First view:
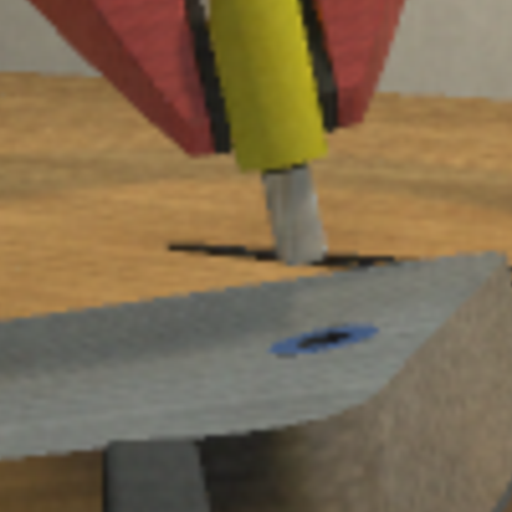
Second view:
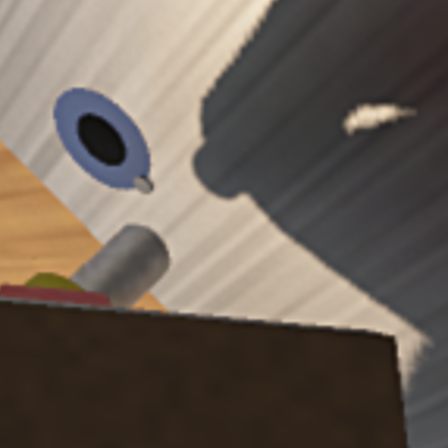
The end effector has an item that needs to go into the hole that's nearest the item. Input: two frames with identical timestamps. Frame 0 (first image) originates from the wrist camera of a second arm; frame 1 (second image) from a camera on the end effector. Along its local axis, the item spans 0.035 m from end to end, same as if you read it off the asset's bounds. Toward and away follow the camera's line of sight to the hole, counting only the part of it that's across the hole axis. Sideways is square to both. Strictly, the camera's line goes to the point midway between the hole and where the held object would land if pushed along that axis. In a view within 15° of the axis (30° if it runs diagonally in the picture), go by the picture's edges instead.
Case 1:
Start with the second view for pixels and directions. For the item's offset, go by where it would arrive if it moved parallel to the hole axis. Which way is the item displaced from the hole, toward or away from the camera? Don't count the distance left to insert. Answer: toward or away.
toward
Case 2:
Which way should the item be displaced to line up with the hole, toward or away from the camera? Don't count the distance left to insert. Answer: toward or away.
away
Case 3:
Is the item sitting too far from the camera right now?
No
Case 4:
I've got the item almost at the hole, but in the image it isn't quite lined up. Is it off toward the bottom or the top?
bottom
